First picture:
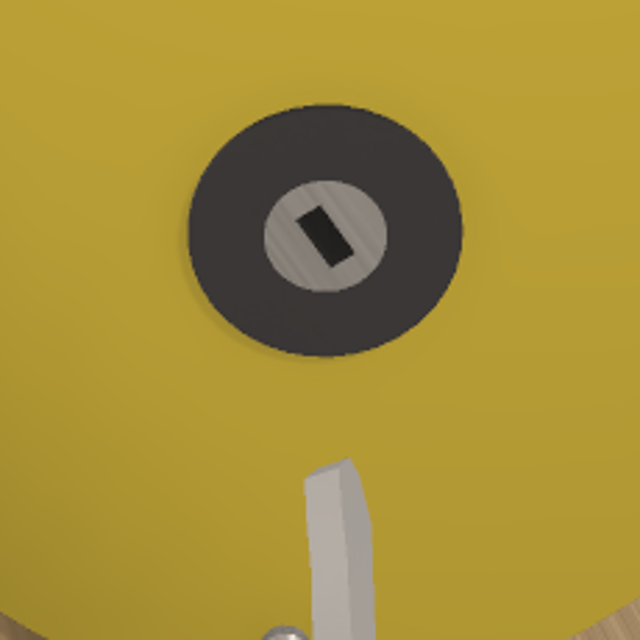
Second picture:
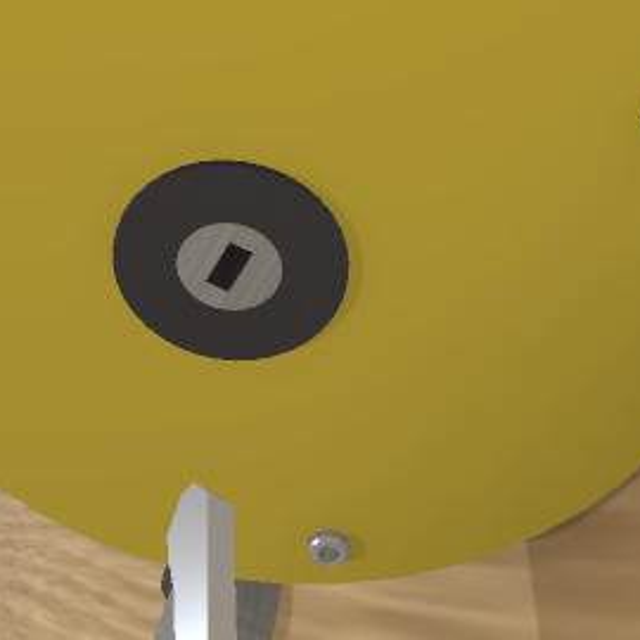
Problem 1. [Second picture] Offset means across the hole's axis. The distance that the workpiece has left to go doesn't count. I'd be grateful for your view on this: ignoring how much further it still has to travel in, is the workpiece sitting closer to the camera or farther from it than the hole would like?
closer

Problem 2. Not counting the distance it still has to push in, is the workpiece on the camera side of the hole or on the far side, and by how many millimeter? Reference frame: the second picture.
On the camera side, 0.9 mm.

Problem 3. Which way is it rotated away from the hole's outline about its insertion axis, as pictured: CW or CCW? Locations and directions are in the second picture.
CW

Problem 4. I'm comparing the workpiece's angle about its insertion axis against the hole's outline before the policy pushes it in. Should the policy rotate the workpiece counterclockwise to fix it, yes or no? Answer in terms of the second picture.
Yes.

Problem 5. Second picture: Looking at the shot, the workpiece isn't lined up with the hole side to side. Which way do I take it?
Left

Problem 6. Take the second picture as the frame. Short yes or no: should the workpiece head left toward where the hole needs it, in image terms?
Yes

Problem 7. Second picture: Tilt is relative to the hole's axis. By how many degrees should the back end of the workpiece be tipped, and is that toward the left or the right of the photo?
6.3°, toward the left.

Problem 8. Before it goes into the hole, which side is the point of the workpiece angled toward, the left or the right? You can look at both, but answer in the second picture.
It's angled toward the left.

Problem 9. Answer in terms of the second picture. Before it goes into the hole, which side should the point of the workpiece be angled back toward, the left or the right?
It should be angled back toward the right.

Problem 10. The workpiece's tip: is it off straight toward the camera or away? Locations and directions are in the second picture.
Away, by 3.3°.
